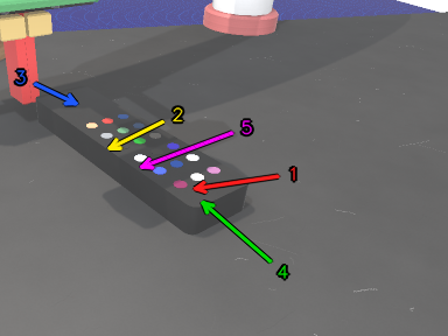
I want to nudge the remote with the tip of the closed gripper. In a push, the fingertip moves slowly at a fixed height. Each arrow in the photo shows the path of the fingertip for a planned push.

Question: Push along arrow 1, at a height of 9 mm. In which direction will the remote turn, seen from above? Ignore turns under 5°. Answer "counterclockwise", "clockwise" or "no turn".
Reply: clockwise
